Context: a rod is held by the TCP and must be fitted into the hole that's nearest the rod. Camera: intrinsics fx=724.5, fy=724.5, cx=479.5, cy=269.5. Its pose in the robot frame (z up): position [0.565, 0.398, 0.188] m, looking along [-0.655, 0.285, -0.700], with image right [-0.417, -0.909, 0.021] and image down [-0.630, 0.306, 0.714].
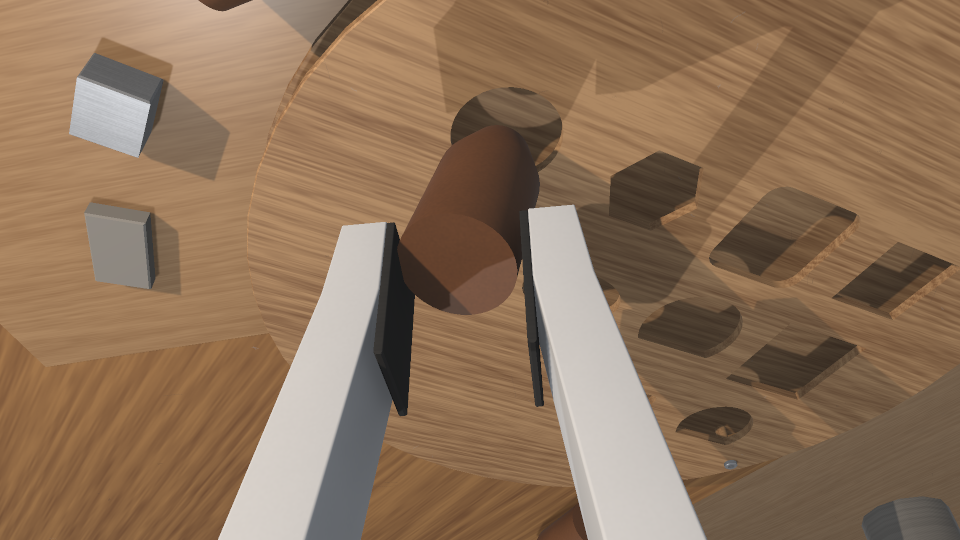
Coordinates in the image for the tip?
(498, 154)
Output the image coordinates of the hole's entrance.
(506, 136)
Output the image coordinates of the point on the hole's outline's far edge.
(509, 180)
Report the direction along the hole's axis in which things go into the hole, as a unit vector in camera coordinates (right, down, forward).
[-0.02, -0.71, 0.70]
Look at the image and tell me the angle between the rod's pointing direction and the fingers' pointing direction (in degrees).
17°
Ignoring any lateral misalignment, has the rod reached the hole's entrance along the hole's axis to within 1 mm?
no
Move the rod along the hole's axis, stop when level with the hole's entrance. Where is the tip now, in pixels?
(497, 135)
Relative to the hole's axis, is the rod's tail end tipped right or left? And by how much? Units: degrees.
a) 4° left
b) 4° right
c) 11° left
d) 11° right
c
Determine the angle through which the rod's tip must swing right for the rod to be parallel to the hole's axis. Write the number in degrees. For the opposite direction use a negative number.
-11
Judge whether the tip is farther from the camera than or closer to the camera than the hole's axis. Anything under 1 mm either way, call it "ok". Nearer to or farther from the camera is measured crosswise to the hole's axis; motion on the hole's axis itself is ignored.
ok
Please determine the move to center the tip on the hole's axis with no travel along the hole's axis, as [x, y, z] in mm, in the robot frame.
[-1.4, -2.1, 0.0]
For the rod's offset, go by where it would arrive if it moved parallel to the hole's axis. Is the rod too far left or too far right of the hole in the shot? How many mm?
Left, 2.5 mm
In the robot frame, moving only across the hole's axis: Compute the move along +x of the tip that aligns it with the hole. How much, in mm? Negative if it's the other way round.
-1.4
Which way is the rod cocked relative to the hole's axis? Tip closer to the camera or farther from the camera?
farther
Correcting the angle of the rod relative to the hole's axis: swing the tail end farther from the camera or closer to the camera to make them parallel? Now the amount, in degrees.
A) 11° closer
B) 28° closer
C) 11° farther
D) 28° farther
C
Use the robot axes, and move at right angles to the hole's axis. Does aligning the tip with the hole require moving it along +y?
no
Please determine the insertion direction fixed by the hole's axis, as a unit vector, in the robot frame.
[0.00, 0.00, -1.00]
